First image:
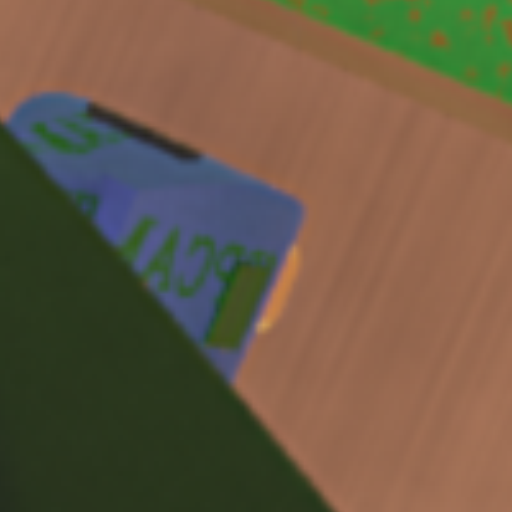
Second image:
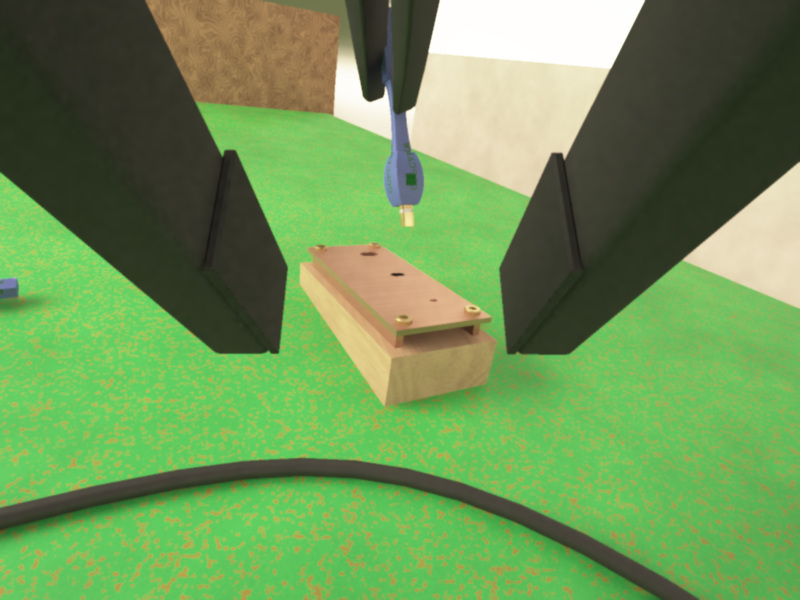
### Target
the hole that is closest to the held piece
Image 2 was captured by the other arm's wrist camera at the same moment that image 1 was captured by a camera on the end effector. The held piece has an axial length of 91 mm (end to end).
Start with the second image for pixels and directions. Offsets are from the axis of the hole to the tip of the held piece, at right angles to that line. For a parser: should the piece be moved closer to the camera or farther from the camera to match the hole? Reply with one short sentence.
It should be moved farther from the camera.
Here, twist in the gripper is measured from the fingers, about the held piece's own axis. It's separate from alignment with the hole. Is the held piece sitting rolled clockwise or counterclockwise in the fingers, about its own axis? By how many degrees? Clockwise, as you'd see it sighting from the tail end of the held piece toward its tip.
25° clockwise
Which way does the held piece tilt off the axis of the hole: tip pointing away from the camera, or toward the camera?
Toward
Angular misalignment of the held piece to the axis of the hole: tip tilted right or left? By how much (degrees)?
10° right
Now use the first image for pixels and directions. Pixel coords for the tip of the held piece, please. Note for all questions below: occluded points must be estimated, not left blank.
[262, 280]
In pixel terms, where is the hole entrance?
[215, 233]
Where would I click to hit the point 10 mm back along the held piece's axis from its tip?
[197, 267]
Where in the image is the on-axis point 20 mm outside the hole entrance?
[203, 256]
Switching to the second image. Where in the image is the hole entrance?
[397, 274]
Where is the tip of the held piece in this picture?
[407, 226]
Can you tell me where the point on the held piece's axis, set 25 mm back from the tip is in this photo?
[402, 168]
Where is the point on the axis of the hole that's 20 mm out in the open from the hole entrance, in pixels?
[401, 231]
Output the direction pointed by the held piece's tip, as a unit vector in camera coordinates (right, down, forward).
[0.08, 0.99, 0.06]
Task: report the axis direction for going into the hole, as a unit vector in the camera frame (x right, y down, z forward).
[-0.09, 0.92, 0.37]
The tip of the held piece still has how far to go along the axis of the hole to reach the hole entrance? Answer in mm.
23 mm
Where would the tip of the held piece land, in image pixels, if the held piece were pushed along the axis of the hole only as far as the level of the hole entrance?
[402, 277]
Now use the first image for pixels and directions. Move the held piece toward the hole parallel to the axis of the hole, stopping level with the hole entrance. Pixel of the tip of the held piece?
[269, 250]
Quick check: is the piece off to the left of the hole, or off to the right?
It's off to the right.
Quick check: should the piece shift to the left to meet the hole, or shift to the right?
It should shift to the left.
